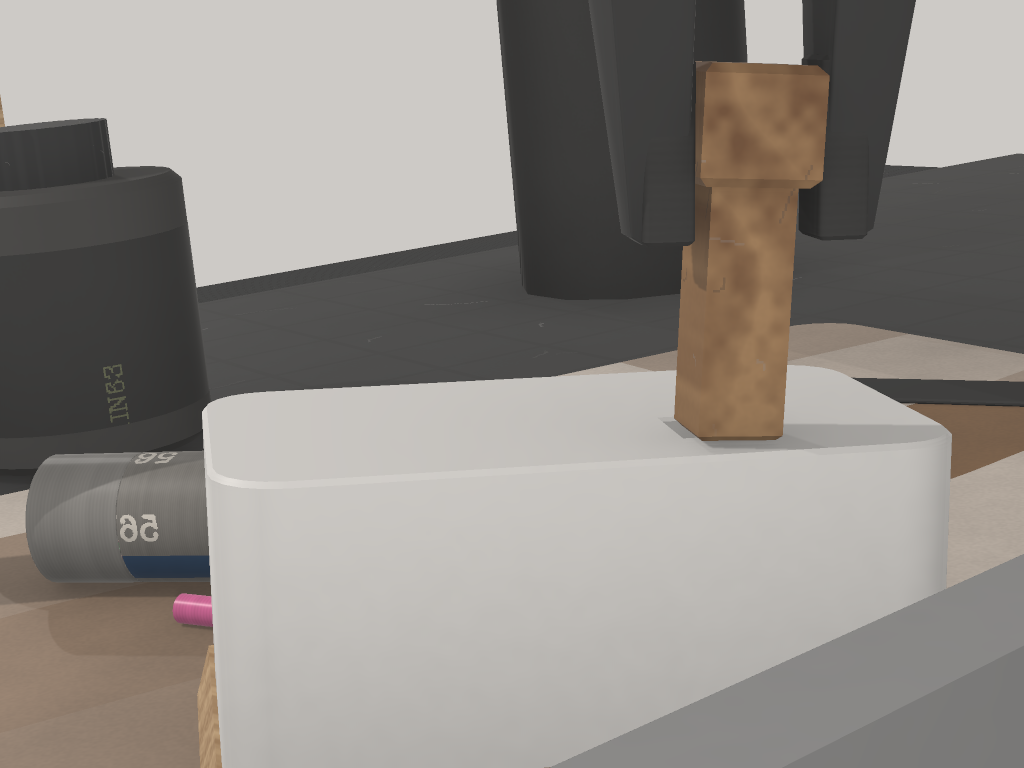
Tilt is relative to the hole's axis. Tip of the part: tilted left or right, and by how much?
Left by 3°
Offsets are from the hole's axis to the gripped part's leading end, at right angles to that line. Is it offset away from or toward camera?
Toward
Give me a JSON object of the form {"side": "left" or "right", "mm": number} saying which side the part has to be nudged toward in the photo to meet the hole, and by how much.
{"side": "left", "mm": 1}
